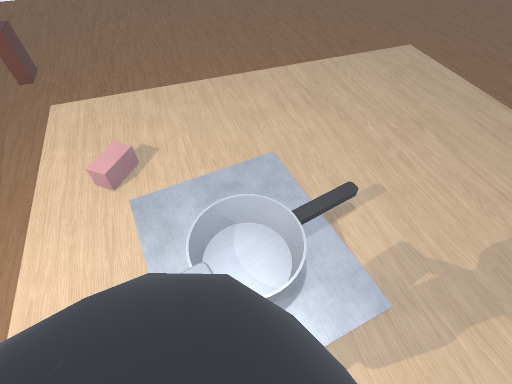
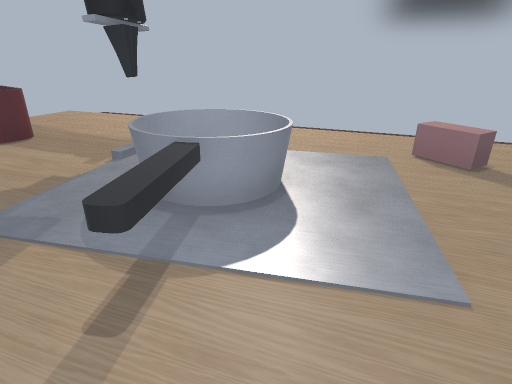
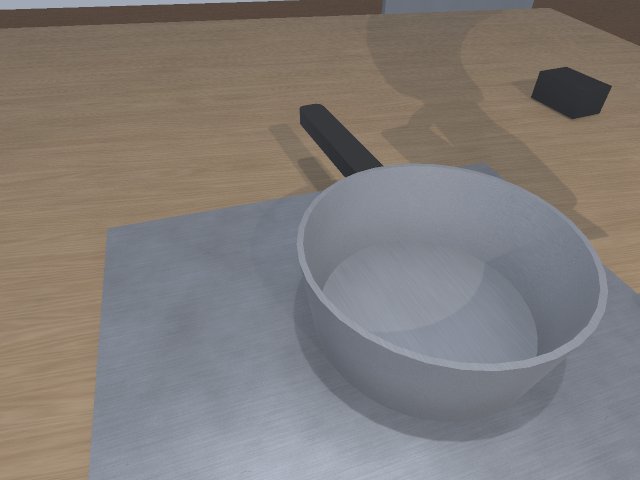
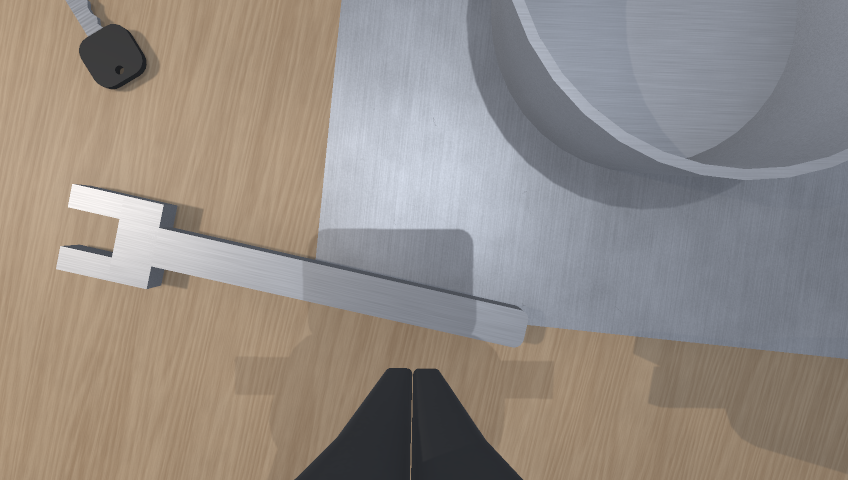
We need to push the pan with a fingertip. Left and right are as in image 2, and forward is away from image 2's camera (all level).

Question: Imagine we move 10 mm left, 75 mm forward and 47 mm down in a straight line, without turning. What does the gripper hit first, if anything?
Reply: Nothing
